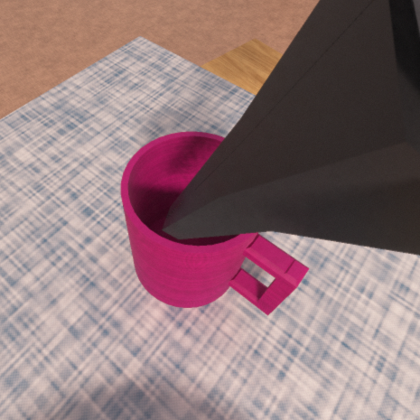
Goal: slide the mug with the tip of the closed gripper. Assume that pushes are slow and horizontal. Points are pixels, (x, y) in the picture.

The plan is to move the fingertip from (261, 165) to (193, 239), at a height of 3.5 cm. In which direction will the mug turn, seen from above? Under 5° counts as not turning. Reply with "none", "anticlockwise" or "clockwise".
none
